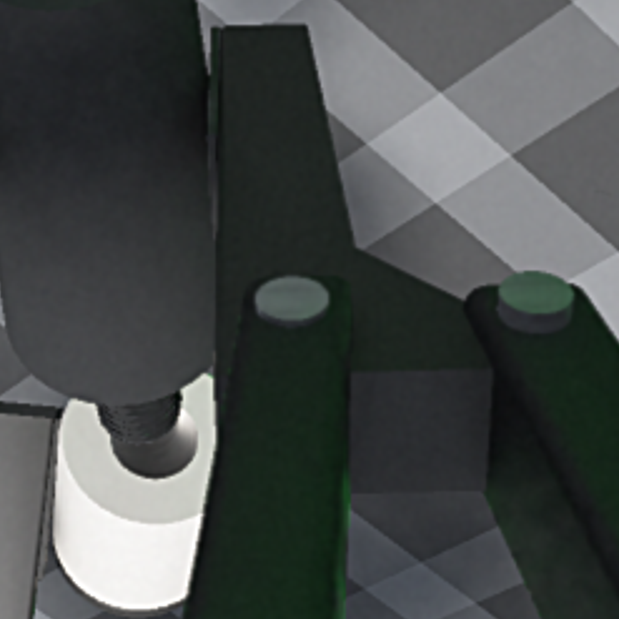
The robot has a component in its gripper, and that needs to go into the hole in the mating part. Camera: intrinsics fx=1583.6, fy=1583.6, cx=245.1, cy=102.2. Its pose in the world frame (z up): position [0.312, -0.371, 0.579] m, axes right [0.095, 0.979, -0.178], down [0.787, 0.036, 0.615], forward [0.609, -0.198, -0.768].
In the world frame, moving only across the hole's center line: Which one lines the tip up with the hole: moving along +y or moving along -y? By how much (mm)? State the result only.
2.1 mm +y
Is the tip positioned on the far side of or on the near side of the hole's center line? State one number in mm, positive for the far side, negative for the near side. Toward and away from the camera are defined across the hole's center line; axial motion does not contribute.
-1.3
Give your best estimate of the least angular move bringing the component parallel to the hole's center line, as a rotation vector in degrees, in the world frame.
[-2, -2, -8]
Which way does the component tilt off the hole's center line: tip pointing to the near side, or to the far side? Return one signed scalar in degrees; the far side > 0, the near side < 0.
1
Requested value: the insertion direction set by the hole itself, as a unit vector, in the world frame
[0.95, -0.25, -0.18]
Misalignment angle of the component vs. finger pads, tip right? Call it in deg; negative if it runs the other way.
0
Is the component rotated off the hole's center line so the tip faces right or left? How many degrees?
9° right
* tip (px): (140, 407)
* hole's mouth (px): (154, 438)
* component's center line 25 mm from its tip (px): (121, 291)
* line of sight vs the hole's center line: 27°
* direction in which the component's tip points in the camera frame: [0.02, 0.63, 0.78]
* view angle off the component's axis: 28°
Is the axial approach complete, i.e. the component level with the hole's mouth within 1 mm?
no
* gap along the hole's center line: 9.4 mm
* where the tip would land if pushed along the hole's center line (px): (134, 444)
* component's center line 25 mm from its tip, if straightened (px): (158, 290)
